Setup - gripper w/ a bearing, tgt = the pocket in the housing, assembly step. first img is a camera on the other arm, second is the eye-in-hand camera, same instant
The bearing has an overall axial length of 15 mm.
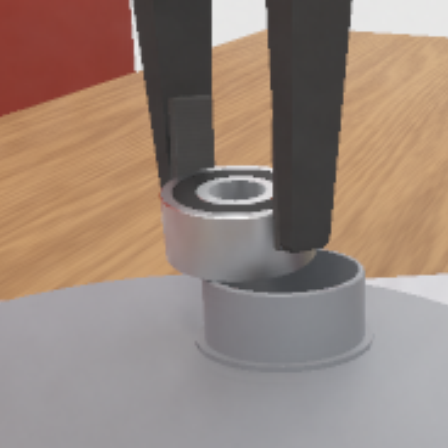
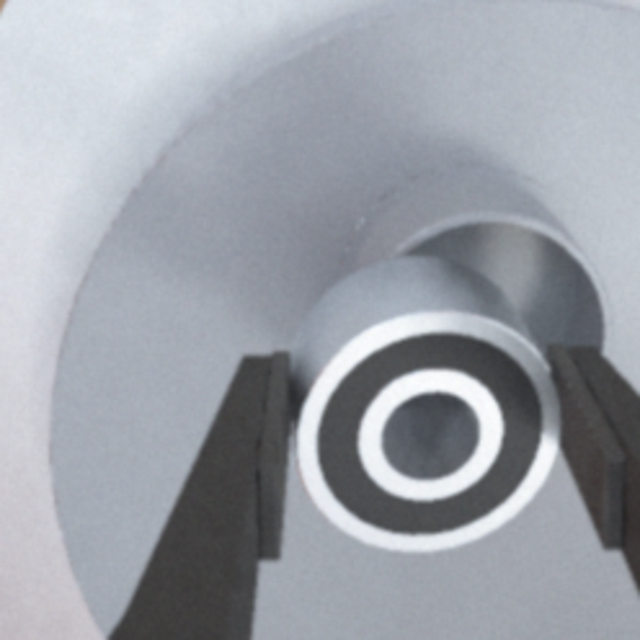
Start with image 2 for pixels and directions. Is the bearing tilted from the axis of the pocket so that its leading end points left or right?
Left
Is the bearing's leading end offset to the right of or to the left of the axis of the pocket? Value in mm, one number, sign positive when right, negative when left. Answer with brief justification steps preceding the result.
Leading end at (409, 368), pocket at (486, 337)
Gap along the axis ≈ 2.2 mm
Pushed straight in, it lands at (408, 361)
Its miss has a component of 81.5 px left
Scale that way ≈ 6.86 px/mm
Offset = 81.5 / 6.86 = 11.9 mm
=> -11.9
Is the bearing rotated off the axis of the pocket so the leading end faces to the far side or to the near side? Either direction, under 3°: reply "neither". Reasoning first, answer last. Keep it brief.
If it were straight, the bearing would be seen about 28° from end-on
It's seen about 34° from end-on
Its tail end leans 34 - 28 = 6° to the far side, so its leading end points to the near side
=> Near side
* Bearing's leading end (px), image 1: (242, 251)
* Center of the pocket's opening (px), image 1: (283, 268)
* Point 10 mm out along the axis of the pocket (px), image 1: (282, 227)
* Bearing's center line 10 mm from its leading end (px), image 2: (423, 410)
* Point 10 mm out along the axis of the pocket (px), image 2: (499, 371)
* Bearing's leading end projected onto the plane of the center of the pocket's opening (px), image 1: (242, 260)
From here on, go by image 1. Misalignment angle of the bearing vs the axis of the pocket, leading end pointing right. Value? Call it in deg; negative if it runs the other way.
1
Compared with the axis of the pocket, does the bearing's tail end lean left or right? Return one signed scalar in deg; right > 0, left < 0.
-1
